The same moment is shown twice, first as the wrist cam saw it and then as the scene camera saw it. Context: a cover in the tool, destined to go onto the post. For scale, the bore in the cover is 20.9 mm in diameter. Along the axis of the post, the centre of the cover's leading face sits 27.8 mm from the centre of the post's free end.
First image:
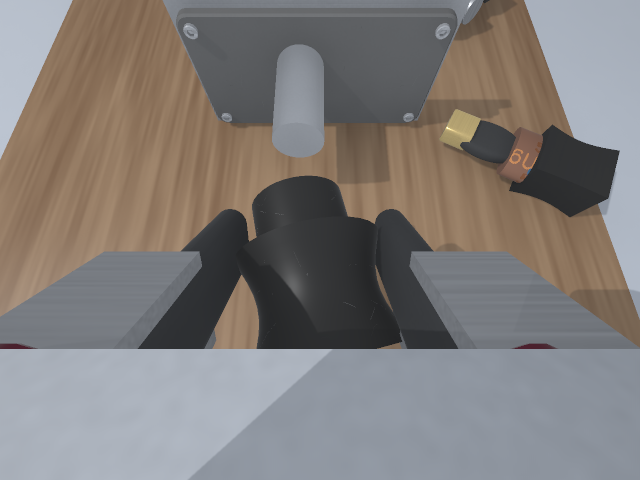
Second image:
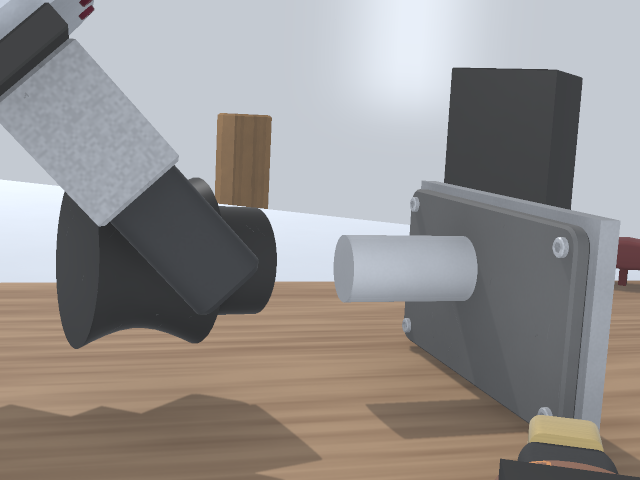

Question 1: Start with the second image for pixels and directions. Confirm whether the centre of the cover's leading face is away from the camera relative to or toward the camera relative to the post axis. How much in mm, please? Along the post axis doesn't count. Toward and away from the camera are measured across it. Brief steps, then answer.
The second image: leading end at (253, 260), post at (343, 268)
The first image: leading end at (297, 202), post at (298, 141)
Let g be the gap along the axis, d the offset away from the second image's camera, and s the offset downward in the second image
s ≈ -2.3 mm
In the second image it looks 26.2 mm out along the axis: 0.95 g + 0.3 d = 26.2
In the first image it looks 0.3 mm across the axis (right is positive): -0.96 d + 0.27 s = 0.3
Solving: g = 27.9 mm, d = -1.0 mm
Answer: 1.0 mm toward
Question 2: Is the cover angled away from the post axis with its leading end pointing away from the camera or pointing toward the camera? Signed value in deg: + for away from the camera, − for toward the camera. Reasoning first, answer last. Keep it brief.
If it were straight, the cover would be seen about 78° from end-on
It's seen about 65° from end-on
Its rear end leans 78 - 65 = 13° toward the camera, so its leading end points away from the camera
Answer: 13
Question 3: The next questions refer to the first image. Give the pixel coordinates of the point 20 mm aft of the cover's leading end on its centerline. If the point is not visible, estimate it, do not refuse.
(309, 255)
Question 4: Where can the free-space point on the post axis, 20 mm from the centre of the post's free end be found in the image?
(296, 186)
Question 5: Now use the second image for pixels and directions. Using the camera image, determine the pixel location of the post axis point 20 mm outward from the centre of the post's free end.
(279, 268)
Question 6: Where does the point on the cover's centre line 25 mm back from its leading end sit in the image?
(172, 260)
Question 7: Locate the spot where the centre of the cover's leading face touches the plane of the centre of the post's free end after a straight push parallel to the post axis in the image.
(344, 260)
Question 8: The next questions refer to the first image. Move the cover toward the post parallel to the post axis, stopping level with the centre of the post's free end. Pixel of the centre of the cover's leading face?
(299, 137)
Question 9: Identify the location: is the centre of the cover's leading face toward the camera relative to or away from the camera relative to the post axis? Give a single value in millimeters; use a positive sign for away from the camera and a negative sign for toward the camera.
-2.5
